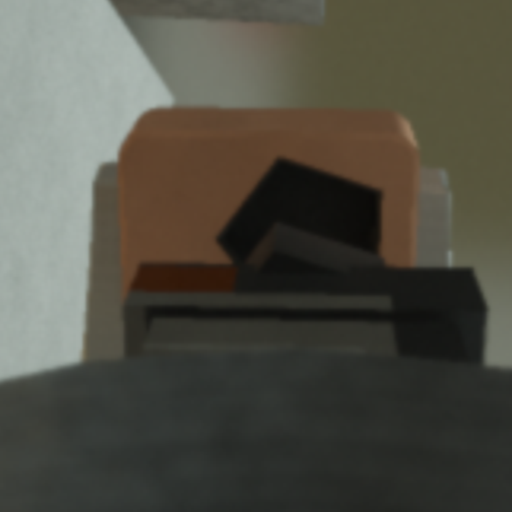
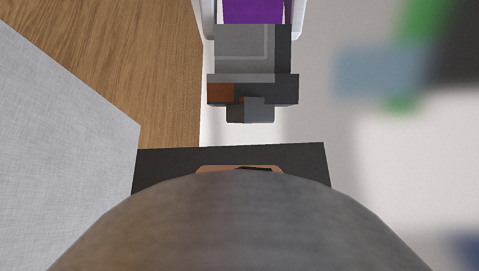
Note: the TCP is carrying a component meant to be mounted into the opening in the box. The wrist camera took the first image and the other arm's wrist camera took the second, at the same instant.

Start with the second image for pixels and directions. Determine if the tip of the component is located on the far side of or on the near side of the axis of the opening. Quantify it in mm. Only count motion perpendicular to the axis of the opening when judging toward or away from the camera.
0.0 mm
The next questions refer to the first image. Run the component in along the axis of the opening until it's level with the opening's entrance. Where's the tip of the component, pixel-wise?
(306, 240)
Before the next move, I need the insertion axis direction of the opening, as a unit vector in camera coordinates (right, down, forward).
[0.03, -0.31, 0.95]
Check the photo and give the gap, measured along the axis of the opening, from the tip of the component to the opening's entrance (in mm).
24.9
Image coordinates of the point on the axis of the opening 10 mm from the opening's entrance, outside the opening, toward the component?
(305, 264)
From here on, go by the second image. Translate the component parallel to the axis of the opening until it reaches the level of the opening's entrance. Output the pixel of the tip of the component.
(251, 172)
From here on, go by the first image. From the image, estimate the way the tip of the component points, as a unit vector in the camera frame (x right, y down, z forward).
[0.03, -0.31, 0.95]
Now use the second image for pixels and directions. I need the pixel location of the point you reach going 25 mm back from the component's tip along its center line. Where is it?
(251, 70)
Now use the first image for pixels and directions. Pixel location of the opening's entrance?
(306, 240)
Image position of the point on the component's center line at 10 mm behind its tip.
(304, 337)
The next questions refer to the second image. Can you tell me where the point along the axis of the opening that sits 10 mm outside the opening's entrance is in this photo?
(251, 152)
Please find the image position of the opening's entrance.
(251, 172)
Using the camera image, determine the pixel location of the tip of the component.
(251, 122)
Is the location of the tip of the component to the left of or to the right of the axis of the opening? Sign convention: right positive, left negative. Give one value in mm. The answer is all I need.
0.0
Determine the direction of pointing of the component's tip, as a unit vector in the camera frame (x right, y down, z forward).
[0.00, 1.00, 0.09]
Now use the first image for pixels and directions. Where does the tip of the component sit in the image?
(305, 305)
